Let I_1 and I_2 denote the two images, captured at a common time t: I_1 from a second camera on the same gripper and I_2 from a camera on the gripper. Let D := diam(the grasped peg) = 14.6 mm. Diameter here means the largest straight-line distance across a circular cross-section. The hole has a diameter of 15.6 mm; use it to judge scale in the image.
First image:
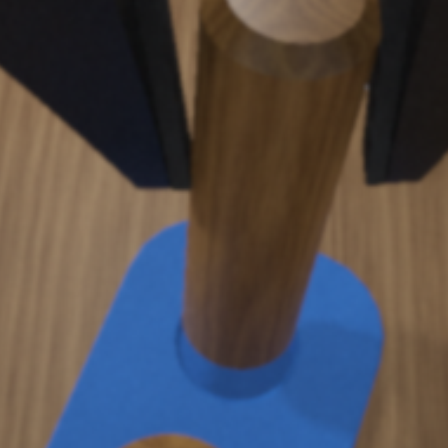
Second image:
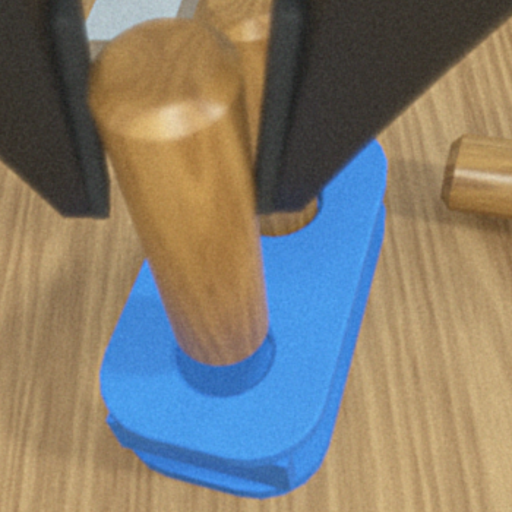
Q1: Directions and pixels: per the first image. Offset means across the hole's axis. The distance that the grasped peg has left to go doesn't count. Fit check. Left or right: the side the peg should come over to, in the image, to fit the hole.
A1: Right
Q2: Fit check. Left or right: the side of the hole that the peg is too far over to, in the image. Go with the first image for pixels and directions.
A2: Left
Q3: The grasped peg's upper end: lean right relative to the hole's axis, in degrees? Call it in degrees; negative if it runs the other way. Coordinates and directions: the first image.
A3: -5
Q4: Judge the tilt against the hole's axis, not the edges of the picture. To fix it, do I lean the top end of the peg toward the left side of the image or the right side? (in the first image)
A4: Right side
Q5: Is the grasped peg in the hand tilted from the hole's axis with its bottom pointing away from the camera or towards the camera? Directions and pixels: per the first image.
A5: Towards
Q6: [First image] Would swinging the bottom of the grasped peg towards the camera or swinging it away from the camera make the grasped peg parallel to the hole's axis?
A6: Away
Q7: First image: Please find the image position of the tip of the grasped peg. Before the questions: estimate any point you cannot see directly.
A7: [238, 323]
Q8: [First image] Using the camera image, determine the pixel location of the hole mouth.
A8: [238, 342]
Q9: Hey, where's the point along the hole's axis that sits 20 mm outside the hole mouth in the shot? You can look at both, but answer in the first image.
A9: [258, 288]
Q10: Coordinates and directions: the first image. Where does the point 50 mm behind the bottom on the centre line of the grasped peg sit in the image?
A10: [284, 56]
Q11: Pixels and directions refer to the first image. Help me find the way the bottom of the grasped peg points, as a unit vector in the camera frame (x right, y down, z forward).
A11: [-0.11, 0.48, 0.87]
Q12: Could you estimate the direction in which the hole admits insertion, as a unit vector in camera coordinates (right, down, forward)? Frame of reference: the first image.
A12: [-0.15, 0.38, 0.91]
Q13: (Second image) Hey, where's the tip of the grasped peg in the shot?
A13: [221, 326]
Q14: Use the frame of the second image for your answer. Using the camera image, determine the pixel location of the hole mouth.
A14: [222, 349]
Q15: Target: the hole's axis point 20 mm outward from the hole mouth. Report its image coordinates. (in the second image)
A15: [202, 279]
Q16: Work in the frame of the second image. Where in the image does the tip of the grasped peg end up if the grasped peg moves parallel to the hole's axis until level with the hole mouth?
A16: [228, 349]
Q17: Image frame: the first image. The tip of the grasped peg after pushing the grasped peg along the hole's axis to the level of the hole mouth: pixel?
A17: [232, 341]
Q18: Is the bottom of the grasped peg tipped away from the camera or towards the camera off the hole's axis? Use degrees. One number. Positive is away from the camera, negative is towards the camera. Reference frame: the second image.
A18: 7
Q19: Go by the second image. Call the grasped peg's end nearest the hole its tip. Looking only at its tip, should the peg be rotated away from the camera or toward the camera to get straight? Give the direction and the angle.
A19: Toward the camera, 7°
